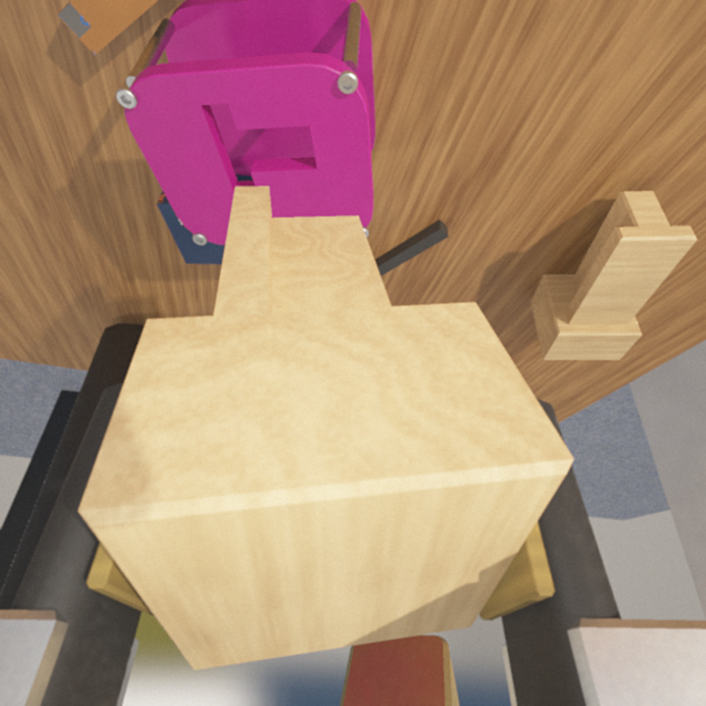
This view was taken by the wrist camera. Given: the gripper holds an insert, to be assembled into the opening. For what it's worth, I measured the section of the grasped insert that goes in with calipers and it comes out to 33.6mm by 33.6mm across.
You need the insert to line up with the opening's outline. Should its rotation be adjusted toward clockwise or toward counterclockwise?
It should be adjusted toward counterclockwise.
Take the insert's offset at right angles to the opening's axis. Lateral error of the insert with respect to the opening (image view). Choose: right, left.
Right
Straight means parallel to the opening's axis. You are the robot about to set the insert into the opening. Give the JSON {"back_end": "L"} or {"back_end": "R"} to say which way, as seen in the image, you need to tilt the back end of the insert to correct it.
{"back_end": "L"}
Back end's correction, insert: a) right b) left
b
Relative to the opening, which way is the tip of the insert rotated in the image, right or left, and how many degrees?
Left, 5 degrees
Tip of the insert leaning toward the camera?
No
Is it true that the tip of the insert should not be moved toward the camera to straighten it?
No
